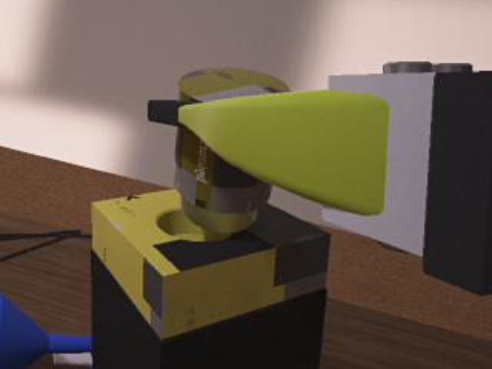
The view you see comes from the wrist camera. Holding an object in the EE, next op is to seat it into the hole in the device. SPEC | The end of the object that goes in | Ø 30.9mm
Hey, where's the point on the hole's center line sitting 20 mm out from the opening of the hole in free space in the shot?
[196, 177]

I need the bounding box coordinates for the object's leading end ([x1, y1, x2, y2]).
[182, 187, 254, 233]

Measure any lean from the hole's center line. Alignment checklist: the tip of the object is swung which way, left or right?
left

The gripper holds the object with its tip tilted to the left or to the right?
The tip is tilted to the left.

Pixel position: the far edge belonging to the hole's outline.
[195, 208]

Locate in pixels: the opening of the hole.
[194, 222]

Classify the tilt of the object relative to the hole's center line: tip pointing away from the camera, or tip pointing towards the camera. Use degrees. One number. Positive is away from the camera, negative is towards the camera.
16

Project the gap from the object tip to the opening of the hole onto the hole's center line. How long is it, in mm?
6.5 mm

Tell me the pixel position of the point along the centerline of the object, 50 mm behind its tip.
[230, 100]

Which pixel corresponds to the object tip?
[217, 208]

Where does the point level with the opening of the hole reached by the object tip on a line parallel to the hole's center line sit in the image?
[216, 222]
